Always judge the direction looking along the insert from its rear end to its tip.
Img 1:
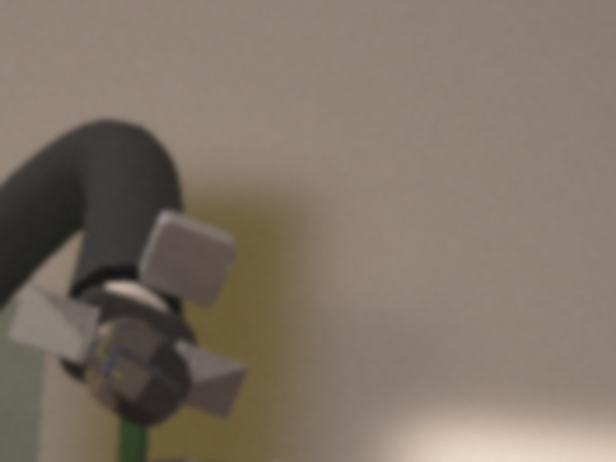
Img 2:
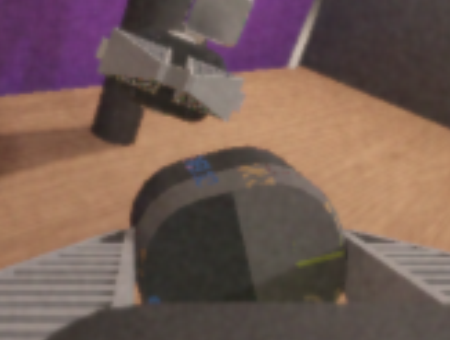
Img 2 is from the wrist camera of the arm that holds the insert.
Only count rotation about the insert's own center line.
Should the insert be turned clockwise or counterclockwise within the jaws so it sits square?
Clockwise
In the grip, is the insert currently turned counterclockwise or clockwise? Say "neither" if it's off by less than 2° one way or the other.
Counterclockwise
